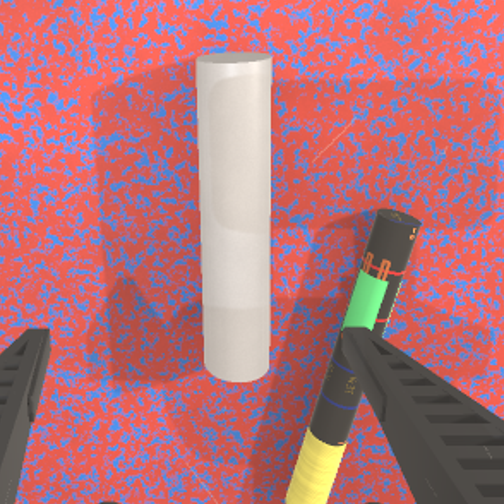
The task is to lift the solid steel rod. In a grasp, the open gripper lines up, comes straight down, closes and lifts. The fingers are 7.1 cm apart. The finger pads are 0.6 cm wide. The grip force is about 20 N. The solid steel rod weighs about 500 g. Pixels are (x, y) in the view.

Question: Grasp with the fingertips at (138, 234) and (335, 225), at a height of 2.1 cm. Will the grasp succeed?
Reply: No
